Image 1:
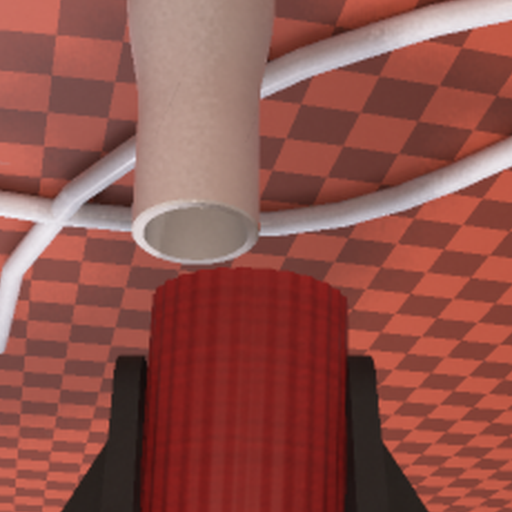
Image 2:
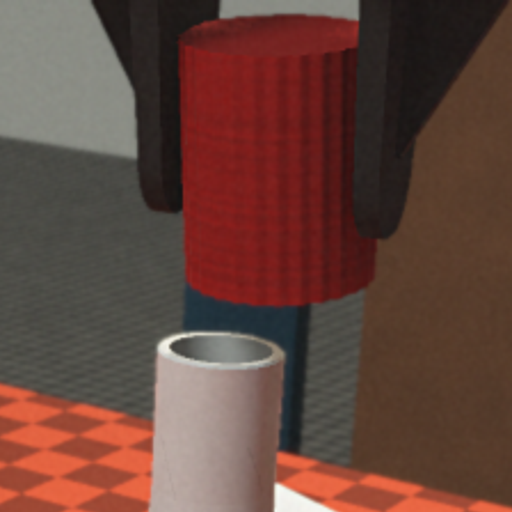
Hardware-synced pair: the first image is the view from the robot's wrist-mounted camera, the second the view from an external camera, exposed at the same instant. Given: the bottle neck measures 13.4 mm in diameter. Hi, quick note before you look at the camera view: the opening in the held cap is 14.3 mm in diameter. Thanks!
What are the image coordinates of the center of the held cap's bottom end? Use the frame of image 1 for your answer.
(250, 303)
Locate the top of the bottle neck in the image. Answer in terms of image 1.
(195, 234)
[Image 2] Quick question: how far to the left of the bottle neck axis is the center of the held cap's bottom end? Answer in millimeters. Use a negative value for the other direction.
-5.7
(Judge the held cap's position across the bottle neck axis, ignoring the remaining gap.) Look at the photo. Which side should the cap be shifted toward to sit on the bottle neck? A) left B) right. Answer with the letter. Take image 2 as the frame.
A
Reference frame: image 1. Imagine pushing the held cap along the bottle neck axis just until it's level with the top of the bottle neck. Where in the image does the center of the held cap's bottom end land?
(250, 230)
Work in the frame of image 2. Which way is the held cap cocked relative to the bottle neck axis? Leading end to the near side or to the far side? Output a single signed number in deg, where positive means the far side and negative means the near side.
5.4
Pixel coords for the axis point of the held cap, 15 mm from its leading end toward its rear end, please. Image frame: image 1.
(244, 449)
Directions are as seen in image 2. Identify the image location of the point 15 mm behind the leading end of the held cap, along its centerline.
(279, 129)
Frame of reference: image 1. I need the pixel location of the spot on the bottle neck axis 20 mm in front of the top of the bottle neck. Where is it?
(192, 413)
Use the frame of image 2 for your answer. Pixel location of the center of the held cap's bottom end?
(280, 273)
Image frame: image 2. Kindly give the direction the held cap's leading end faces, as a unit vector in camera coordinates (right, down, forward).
[0.03, 0.89, 0.45]
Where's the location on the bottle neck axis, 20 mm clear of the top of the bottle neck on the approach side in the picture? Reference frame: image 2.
(231, 157)
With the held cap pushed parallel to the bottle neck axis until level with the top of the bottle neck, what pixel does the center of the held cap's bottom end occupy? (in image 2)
(275, 354)
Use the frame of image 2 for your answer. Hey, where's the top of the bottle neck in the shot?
(221, 348)
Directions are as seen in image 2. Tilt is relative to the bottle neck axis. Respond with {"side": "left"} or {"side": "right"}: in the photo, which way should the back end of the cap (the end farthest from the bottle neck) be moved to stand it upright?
{"side": "right"}
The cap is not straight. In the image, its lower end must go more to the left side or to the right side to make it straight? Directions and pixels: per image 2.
left
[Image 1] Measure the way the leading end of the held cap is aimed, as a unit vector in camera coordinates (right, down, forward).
[0.04, -0.96, 0.26]
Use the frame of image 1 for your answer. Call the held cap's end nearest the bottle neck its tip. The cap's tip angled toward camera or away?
toward
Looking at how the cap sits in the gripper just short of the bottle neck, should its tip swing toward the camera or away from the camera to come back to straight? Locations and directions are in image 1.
Its tip should swing 6.5° away from the camera.
